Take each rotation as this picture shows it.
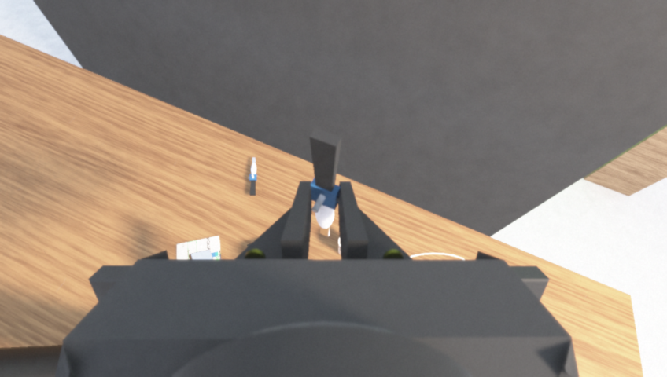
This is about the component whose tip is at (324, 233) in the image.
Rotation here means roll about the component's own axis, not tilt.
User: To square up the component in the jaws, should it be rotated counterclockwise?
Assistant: Yes
